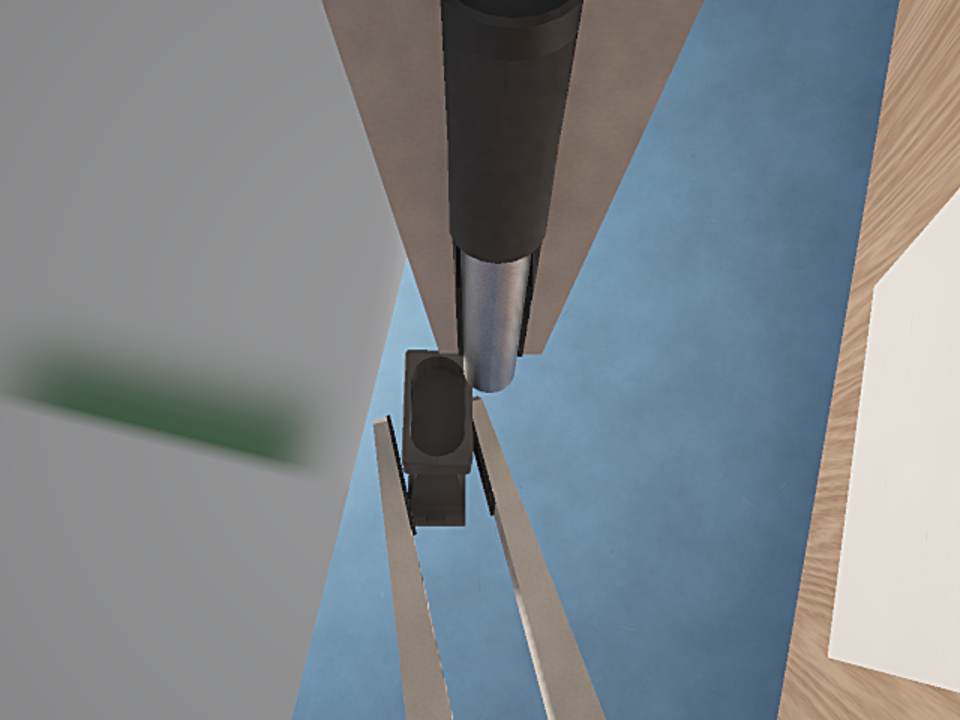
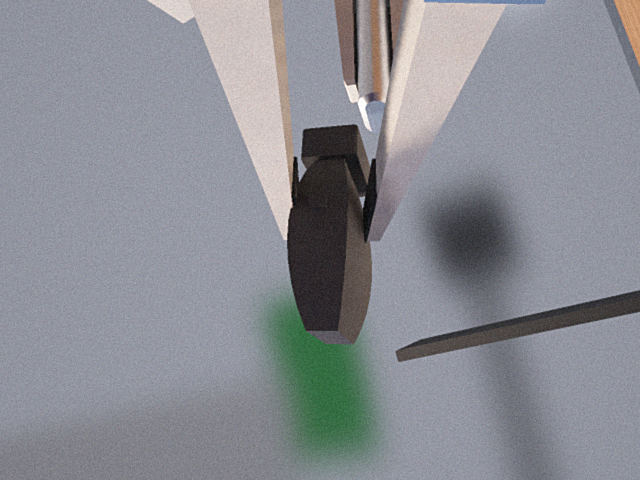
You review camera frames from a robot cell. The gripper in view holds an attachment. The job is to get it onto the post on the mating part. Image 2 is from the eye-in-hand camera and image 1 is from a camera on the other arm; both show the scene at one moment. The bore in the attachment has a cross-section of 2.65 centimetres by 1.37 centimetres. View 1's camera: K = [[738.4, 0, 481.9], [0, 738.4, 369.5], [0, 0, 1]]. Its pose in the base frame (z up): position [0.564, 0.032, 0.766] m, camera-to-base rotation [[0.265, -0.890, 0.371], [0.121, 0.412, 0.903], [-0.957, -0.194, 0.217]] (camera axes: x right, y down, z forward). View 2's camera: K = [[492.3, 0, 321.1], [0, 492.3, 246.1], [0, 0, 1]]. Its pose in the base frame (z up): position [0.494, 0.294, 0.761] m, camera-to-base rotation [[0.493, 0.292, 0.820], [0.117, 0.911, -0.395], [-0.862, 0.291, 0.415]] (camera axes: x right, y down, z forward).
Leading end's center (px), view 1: (438, 404)
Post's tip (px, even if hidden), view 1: (489, 346)
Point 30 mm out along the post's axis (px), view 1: (487, 392)
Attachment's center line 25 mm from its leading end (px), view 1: (437, 434)
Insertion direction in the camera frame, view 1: [0.01, -0.38, -0.92]
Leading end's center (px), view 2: (339, 150)
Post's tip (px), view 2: (378, 118)
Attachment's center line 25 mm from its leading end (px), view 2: (336, 220)
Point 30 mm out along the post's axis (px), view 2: (381, 195)
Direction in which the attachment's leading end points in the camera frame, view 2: [0.05, -0.95, 0.32]
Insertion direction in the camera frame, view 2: [0.00, -0.94, 0.33]
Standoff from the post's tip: 16.3 mm
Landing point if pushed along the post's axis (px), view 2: (338, 109)
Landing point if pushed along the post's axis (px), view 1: (434, 380)

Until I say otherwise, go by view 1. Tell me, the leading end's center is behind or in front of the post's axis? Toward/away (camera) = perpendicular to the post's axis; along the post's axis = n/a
In front

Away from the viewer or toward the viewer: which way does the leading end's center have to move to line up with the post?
Away

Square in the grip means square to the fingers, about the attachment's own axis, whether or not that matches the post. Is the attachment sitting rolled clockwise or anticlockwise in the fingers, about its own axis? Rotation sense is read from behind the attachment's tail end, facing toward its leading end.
Anticlockwise

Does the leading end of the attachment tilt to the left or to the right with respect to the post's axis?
Right

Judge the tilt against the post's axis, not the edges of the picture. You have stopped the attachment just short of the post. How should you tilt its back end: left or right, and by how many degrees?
Right, 3°

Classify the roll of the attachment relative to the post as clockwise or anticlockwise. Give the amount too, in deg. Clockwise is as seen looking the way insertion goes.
Clockwise, 1 degree

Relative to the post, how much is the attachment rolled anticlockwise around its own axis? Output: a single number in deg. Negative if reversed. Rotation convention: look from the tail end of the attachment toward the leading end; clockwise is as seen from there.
-1

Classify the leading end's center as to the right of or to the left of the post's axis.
Left

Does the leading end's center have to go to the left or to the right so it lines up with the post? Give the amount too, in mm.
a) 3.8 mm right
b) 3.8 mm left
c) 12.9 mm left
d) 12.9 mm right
d
